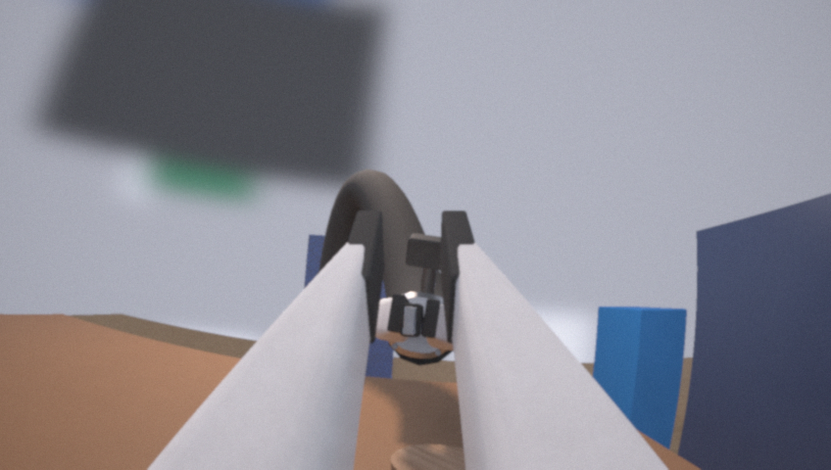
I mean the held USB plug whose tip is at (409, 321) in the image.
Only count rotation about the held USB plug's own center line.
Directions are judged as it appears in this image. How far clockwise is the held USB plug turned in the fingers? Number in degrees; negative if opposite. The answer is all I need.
-5
